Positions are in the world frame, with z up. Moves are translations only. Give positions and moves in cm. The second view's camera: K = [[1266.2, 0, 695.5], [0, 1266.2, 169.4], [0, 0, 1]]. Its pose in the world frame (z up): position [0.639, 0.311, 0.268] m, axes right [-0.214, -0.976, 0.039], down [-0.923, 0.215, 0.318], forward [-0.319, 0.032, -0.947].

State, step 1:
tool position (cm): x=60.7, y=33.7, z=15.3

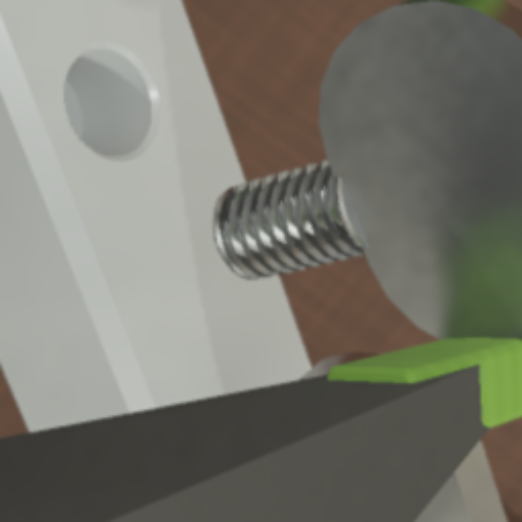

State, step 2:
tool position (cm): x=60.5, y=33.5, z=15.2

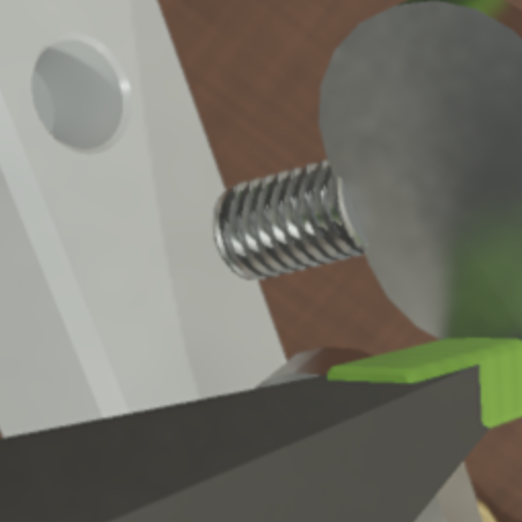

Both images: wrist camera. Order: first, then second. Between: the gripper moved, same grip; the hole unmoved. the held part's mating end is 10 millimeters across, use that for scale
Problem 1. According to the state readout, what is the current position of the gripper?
x=60.5, y=33.5, z=15.2
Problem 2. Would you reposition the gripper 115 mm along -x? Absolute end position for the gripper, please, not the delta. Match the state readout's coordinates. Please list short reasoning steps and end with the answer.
Now at x=60.5, y=33.5, z=15.2
Move by x=-11.5, y=0.0, z=0.0
x: 60.5 - 11.5 = 49.0
y: 33.5 + 0.0 = 33.5
z: 15.2 + 0.0 = 15.2
So: x=49.0, y=33.5, z=15.2
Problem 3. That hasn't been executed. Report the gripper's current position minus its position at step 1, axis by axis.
x=-0.2, y=-0.2, z=-0.1
